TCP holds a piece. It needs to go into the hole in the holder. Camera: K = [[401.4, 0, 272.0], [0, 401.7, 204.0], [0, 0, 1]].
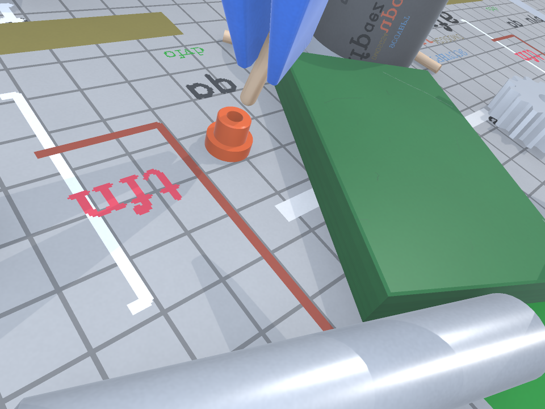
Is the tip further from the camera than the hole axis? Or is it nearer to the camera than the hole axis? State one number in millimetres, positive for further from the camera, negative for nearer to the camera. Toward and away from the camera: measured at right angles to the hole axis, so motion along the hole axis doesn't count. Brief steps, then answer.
Tip at (245, 103), hole at (234, 116)
Gap along the axis ≈ 4.4 mm
Pushed straight in, it lands at (242, 115)
Its miss has a component of 2.6 px further from the camera
Scale that way ≈ 2.13 px/mm
Offset = 2.6 / 2.13 = 1.2 mm
Final answer: +1.2
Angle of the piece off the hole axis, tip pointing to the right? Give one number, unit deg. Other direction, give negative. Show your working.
Tip at (245, 103)
10 mm back along its center line: (259, 75)
If it were straight, that would be at (254, 71)
The difference has a component of 5.7 px to the right
At about 3.93 px/mm, that's 5.7 / 3.93 = 1.5 mm
Its upper end leans asin(1.5 / 10) = 9° that way, so its tip points to the left
Final answer: -9
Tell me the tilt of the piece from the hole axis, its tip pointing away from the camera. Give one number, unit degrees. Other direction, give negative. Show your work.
If it were straight, the piece would be seen about 56° from end-on
It's seen about 51° from end-on
Its upper end leans 56 - 51 = 5° nearer to the camera, so its tip points further from the camera
Final answer: +5
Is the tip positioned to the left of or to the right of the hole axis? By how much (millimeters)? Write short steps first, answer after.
Tip at (245, 103), hole at (234, 116)
Gap along the axis ≈ 4.4 mm
Pushed straight in, it lands at (242, 115)
Its miss has a component of 7.0 px to the right
Scale that way ≈ 3.59 px/mm
Offset = 7.0 / 3.59 = 1.9 mm
Final answer: right, 1.9 mm
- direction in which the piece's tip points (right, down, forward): [-0.39, 0.52, 0.75]
